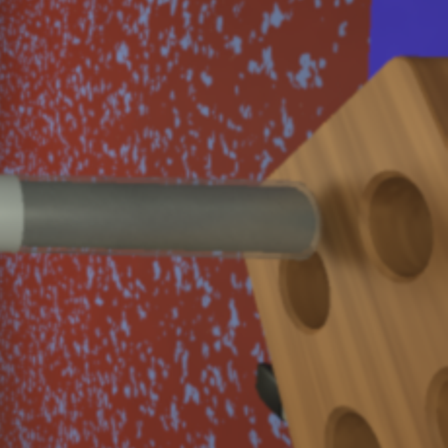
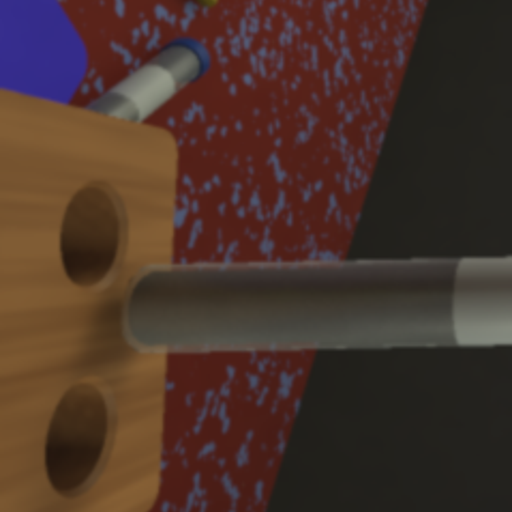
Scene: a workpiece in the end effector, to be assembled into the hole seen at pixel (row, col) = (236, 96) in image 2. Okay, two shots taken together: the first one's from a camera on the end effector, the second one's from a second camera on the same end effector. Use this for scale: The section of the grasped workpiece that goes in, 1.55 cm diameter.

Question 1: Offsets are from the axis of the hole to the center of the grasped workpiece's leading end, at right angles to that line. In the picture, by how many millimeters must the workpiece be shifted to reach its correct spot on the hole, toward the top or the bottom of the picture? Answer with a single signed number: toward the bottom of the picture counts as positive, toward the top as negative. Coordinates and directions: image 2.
-13 mm
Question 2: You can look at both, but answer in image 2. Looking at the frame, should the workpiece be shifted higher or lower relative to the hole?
Higher
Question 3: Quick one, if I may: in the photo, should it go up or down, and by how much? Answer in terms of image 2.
Up, 13 mm
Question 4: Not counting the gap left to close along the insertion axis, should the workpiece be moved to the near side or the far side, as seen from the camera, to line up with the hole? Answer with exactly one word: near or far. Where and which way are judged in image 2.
near
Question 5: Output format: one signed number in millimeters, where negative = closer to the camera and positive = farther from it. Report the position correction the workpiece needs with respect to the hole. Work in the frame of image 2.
-9
